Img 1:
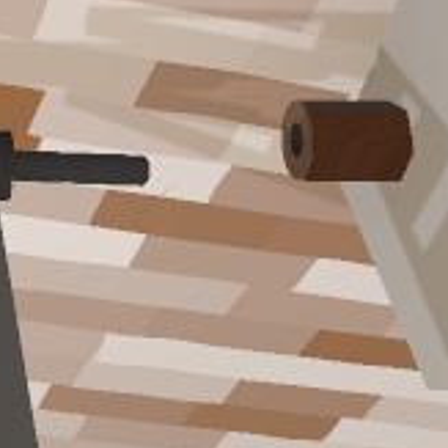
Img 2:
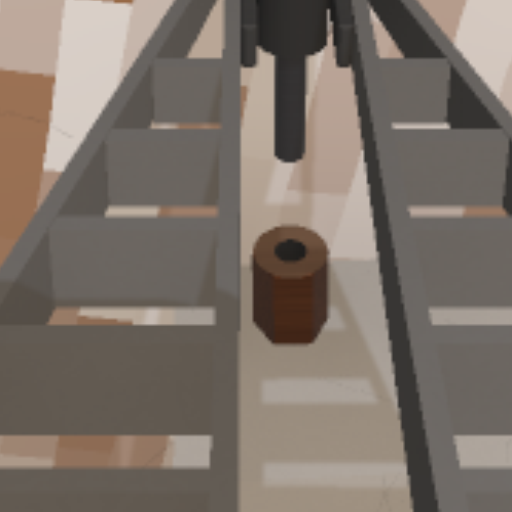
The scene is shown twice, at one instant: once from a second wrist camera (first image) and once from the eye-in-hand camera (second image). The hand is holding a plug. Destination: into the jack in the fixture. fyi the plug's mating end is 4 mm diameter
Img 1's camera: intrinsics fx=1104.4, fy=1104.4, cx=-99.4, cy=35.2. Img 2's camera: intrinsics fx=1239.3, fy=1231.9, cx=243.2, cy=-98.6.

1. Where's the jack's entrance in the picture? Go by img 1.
[296, 140]
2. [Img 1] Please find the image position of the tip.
[147, 170]
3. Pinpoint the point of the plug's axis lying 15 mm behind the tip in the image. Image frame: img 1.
[32, 166]
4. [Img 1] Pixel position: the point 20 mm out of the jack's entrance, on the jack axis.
[148, 139]
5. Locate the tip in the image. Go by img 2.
[289, 156]
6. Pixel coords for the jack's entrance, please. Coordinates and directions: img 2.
[290, 251]
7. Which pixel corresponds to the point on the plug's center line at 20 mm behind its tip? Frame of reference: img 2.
[291, 25]
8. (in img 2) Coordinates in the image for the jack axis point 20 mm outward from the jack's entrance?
[290, 137]
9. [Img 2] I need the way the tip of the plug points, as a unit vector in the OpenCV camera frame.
[0.00, 0.91, 0.42]
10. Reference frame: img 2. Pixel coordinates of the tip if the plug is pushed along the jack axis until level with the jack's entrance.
[289, 277]
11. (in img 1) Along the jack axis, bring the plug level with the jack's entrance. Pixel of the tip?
[307, 171]
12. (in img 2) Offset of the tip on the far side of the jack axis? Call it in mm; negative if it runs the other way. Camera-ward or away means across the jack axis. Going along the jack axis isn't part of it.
-5.2
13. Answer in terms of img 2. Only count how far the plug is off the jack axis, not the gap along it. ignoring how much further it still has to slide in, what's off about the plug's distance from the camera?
it's too close
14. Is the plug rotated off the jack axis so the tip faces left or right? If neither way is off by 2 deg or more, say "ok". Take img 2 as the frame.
ok
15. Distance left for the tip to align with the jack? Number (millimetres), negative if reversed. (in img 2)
-0.2
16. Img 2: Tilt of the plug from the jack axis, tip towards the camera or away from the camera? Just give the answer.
towards
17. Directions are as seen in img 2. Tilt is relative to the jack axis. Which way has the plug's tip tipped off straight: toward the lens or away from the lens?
Toward the lens, by 2°.
